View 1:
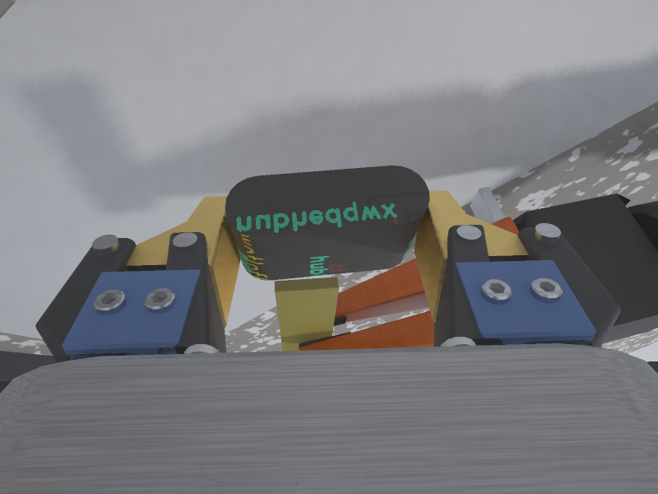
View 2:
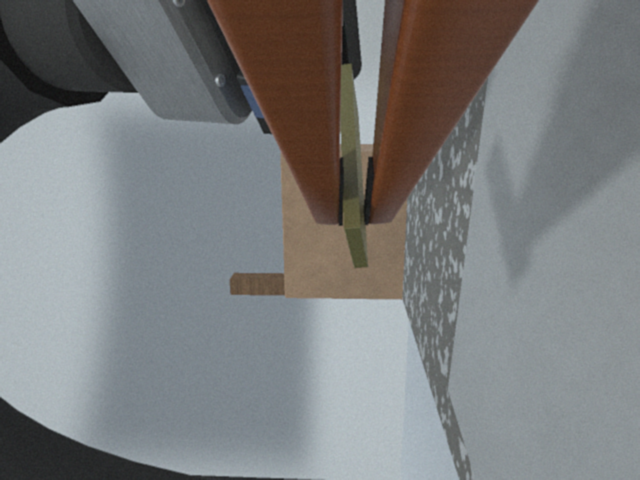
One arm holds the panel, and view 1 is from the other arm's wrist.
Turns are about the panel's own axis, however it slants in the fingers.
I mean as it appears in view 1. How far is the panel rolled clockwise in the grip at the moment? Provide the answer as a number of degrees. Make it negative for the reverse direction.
9
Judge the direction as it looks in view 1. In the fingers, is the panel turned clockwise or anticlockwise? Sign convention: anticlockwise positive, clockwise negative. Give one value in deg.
-9
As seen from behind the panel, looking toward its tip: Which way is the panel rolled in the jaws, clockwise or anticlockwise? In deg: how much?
9 deg anticlockwise
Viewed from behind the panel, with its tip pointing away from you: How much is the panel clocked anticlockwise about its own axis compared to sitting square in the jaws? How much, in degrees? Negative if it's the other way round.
9
